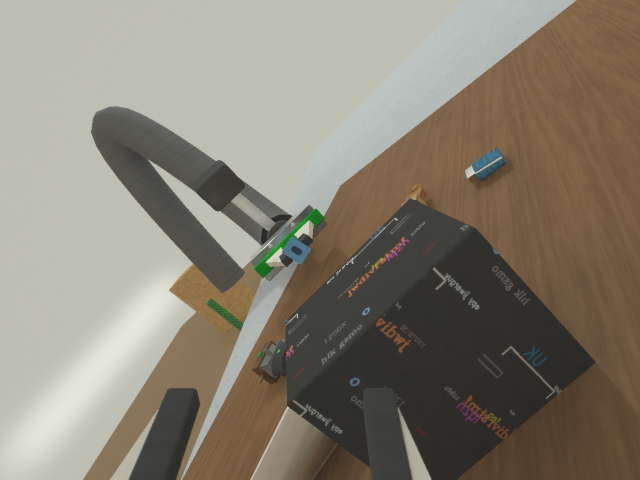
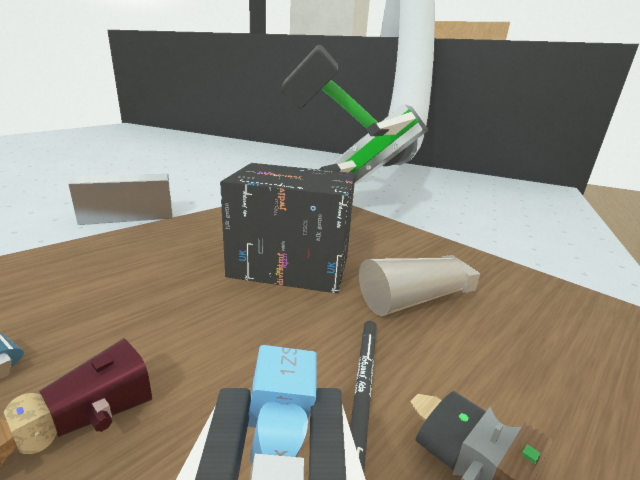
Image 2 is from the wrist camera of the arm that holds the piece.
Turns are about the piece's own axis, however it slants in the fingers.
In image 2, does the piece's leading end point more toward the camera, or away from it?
Away

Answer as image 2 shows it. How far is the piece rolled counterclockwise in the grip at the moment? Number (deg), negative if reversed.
-12

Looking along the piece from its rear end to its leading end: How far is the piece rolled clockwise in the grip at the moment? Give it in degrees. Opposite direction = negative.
12

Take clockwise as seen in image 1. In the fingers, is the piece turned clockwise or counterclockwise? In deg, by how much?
Counterclockwise, 12 deg
